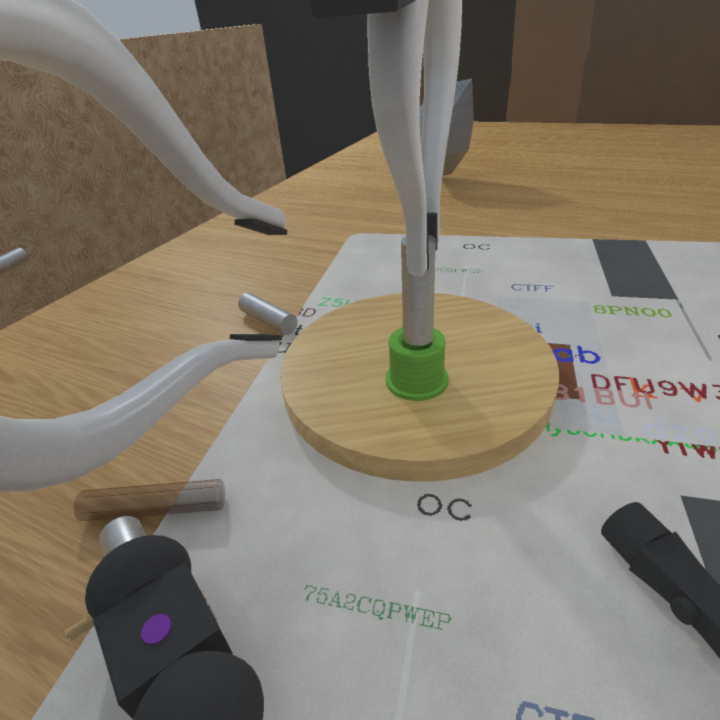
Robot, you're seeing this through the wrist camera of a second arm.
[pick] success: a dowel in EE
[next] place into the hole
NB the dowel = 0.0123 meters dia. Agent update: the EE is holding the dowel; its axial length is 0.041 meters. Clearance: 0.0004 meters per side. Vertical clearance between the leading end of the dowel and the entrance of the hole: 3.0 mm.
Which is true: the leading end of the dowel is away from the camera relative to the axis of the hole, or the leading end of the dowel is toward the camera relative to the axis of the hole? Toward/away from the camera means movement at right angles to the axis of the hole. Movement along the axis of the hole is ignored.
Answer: Toward
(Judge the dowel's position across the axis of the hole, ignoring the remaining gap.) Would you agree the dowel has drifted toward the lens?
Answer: Yes
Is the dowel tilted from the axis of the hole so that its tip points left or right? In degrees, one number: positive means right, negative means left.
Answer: 0.0
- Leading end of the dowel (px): [418, 337]
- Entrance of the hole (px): [416, 339]
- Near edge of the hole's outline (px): [416, 348]
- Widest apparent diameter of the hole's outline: 32 px
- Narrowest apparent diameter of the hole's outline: 18 px
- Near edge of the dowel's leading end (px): [418, 345]
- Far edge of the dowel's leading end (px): [418, 328]
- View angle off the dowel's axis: 56.1°
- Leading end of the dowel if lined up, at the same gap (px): [416, 333]
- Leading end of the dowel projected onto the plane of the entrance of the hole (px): [418, 343]
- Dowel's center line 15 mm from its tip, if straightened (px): [418, 304]
